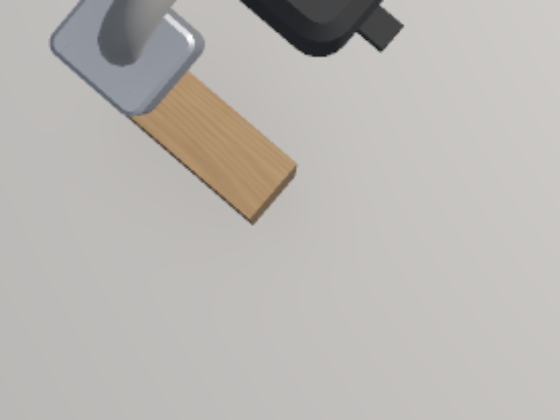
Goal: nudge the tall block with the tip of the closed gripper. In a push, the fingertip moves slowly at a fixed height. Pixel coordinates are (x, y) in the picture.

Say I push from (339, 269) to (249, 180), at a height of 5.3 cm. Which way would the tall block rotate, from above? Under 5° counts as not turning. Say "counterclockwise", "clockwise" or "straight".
straight
